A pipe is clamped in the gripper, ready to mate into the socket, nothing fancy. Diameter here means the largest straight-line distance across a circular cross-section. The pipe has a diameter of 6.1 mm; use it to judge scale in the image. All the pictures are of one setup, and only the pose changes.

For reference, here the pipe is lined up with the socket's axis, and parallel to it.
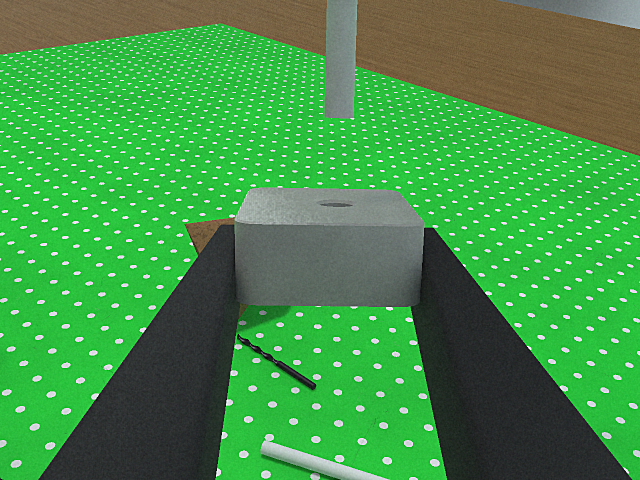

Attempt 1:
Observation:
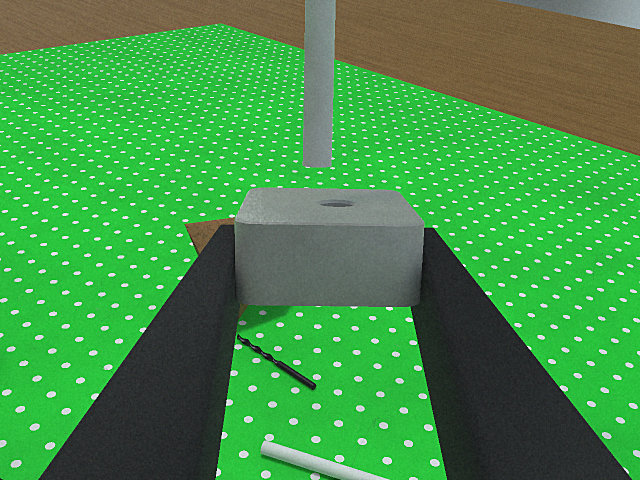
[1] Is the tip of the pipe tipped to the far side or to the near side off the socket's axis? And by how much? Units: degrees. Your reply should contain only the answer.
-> 0°

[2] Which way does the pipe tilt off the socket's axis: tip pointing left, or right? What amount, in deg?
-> 0°

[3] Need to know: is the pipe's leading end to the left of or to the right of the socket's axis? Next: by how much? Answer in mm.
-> 4 mm left
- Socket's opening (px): [336, 203]
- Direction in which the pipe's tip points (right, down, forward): [-0.02, 0.97, 0.23]
